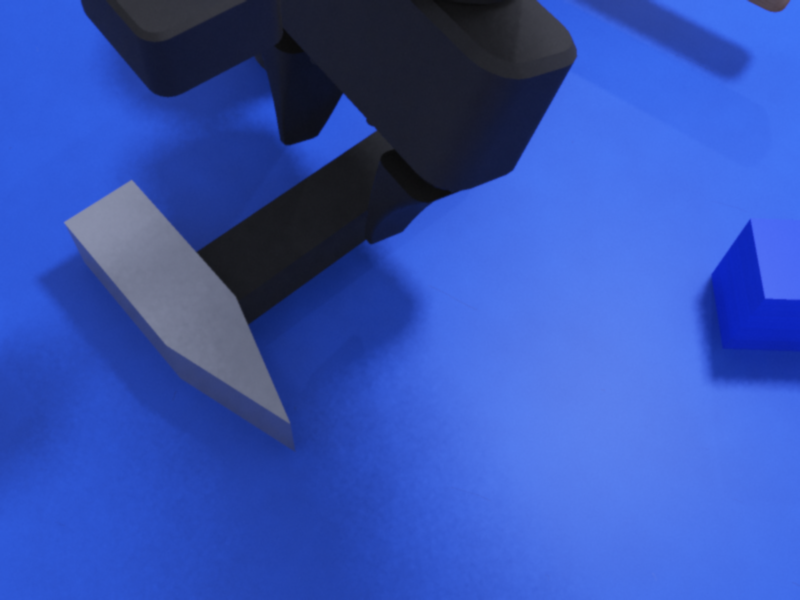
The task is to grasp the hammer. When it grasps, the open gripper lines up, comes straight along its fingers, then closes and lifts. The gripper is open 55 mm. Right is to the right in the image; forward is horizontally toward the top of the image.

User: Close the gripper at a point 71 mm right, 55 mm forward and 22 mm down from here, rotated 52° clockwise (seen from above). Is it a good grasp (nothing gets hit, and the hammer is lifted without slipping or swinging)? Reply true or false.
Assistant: false

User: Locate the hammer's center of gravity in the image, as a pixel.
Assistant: [190, 295]
